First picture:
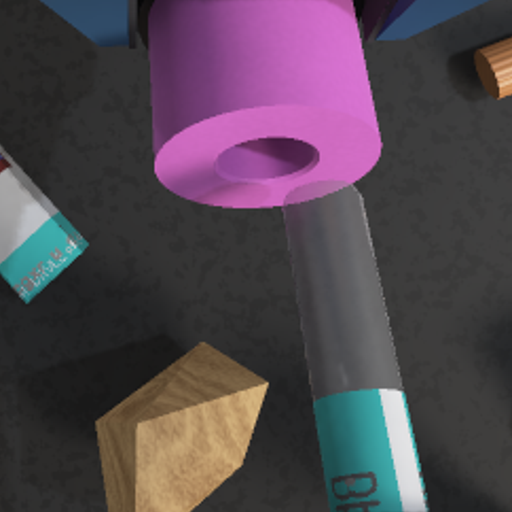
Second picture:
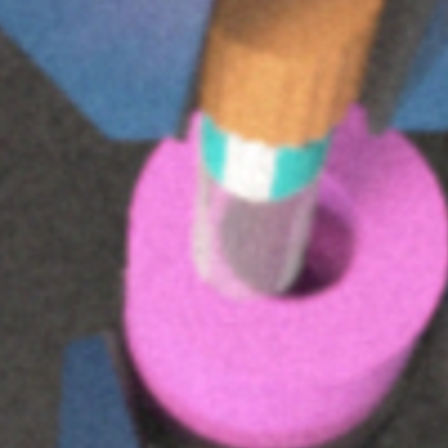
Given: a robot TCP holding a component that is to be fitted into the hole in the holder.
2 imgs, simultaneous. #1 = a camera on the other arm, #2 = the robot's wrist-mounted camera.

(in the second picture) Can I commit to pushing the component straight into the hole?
No. Move the component 2.7 mm right and 4.7 mm away from the camera. Then guide it straight in.
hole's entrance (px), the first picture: [266, 162]
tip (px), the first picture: [320, 195]
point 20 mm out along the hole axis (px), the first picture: [289, 347]
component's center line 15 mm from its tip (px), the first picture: [347, 341]
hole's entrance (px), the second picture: [289, 231]
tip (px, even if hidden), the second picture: [246, 253]
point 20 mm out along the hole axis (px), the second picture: [320, 121]
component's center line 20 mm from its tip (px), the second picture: [263, 142]
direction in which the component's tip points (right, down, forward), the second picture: [0.03, 0.37, 0.93]
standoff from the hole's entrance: 5.4 mm
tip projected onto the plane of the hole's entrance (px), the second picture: [241, 278]
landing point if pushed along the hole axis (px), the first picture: [313, 149]
